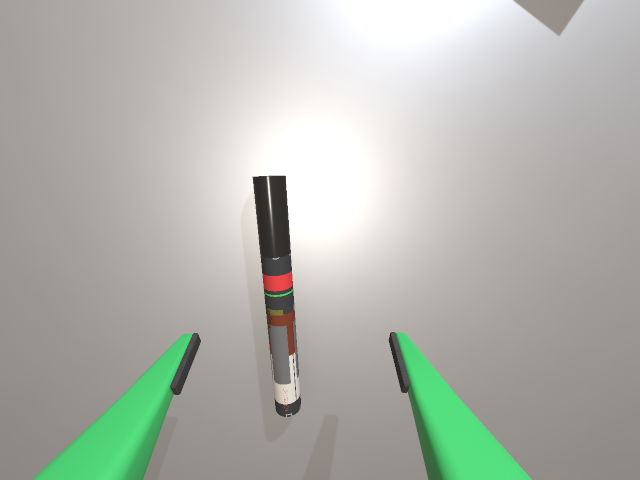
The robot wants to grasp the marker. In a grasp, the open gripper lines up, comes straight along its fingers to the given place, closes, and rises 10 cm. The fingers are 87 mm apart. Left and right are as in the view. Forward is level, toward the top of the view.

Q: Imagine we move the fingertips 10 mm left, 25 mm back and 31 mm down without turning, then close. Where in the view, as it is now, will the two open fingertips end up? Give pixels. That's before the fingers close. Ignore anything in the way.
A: [209, 343] and [356, 342]

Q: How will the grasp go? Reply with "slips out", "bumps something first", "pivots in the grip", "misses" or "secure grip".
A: secure grip
